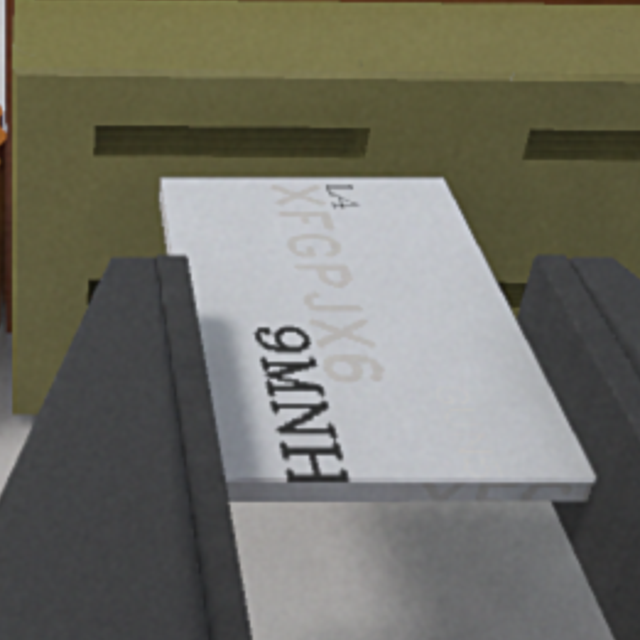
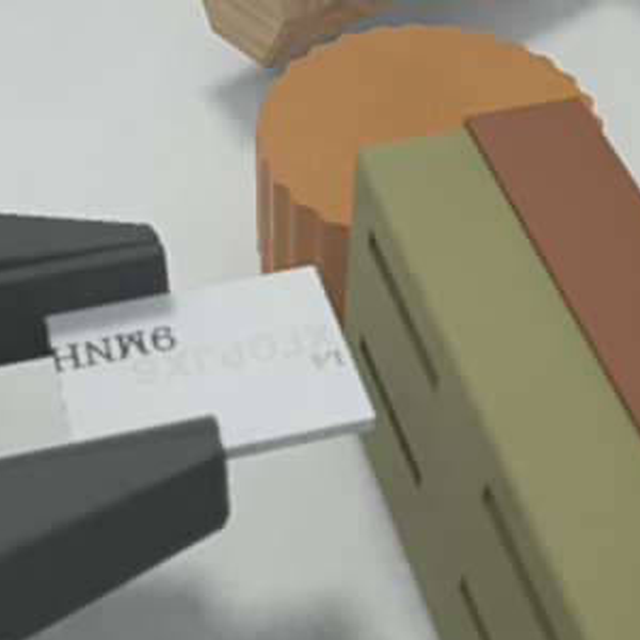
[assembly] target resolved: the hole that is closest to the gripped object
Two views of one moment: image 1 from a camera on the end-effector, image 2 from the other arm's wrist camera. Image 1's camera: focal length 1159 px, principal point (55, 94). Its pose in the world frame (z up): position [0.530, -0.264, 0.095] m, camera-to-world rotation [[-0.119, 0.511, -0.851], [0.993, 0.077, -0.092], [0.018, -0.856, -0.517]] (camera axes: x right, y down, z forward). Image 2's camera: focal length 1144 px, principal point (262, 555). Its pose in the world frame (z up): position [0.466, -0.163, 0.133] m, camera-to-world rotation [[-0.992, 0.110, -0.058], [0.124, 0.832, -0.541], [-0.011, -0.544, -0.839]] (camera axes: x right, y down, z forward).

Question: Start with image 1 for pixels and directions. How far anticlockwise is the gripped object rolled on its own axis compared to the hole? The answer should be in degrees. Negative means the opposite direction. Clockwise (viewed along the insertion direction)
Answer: 1

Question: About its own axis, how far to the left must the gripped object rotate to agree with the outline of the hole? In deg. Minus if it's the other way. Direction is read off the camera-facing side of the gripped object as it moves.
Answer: -1

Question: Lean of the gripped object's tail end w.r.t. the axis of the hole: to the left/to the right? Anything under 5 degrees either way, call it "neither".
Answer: neither

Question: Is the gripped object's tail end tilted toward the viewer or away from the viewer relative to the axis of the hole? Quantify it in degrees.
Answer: 0 degrees

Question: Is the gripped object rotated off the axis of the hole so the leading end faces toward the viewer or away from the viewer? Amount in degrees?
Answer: 0 degrees

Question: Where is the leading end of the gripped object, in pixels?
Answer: (300, 187)

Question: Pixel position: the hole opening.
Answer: (231, 141)

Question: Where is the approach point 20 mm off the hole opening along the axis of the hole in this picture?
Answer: (267, 285)

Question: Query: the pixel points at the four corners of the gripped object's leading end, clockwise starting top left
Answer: (160, 177), (442, 177), (438, 197), (159, 197)

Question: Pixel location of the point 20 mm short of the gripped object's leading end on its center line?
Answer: (354, 354)

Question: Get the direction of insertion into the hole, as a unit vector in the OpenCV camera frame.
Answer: [-0.01, -0.52, 0.86]

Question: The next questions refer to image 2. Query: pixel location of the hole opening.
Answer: (401, 308)

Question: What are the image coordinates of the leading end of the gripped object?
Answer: (343, 344)

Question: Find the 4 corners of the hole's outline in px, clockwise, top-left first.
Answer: (369, 225), (438, 376), (435, 397), (368, 247)

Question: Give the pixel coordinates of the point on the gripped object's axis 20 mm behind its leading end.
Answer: (170, 378)

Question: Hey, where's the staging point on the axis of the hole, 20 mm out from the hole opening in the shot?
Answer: (235, 341)

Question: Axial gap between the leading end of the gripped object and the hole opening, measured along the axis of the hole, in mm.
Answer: 8.6 mm

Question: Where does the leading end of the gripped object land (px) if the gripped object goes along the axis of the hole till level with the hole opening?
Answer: (415, 329)

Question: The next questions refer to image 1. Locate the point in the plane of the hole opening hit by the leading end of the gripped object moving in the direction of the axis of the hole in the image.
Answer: (282, 132)

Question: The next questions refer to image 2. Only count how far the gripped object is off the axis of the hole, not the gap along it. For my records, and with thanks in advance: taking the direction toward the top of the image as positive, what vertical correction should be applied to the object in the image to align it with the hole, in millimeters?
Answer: +2.7 mm

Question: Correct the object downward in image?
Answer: No
